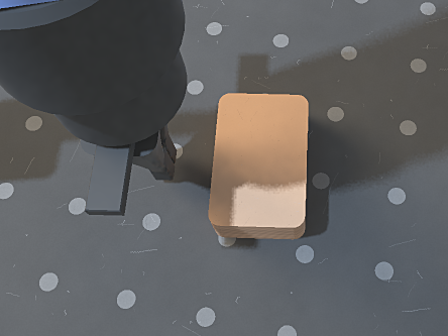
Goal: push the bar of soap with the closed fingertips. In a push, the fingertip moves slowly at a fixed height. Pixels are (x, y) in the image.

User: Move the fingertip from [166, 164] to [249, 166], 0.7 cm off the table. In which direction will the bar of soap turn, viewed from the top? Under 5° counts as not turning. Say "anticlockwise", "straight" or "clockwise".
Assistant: straight
